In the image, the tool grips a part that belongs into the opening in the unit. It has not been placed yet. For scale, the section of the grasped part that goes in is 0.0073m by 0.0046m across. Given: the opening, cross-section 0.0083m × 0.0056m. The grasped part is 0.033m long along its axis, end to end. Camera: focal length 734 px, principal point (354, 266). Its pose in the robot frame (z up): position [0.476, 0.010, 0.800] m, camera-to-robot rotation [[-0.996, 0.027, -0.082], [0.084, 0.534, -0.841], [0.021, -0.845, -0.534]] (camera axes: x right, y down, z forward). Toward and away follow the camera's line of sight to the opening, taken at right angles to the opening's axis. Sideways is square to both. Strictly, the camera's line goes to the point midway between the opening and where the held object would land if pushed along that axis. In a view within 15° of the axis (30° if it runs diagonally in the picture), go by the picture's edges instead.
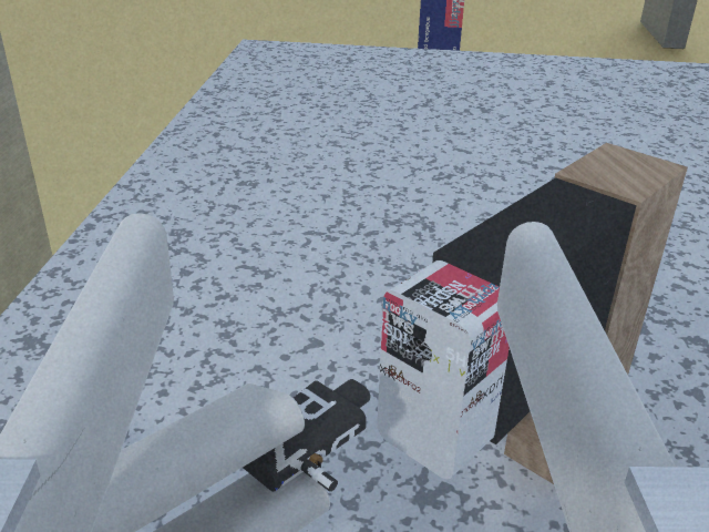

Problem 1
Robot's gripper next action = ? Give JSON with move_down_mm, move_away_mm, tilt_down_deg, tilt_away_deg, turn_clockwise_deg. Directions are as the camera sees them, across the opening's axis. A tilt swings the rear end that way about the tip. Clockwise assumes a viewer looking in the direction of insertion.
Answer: {"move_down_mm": 0.4, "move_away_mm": -0.2, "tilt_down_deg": 0, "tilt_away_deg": 0, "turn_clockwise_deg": 0}
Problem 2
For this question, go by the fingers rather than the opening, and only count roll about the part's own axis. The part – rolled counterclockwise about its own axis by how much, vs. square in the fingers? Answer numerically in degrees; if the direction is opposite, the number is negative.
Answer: -25
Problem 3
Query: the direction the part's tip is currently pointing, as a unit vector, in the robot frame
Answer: [-0.74, -0.68, 0.00]
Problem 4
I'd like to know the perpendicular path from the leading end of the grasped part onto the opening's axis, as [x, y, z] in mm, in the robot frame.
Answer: [-0.3, 0.3, -0.1]
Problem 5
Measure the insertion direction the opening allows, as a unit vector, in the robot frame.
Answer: [-0.73, -0.68, 0.00]
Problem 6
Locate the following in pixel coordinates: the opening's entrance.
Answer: (417, 349)
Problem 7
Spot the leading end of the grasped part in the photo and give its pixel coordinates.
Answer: (359, 390)
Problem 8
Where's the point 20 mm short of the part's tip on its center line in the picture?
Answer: (297, 435)
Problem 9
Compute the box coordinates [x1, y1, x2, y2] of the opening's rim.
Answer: [405, 337, 430, 361]
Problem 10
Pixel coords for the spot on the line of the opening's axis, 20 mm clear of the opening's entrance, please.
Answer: (364, 388)
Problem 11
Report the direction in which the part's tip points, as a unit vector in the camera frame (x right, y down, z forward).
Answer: [0.68, -0.38, 0.63]
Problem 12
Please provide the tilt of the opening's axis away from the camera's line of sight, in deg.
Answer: 50°
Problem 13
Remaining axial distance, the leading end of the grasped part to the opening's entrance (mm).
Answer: 21.4 mm
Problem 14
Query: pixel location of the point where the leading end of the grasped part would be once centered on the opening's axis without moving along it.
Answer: (360, 391)
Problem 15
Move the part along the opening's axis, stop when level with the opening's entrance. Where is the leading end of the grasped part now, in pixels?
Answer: (416, 348)
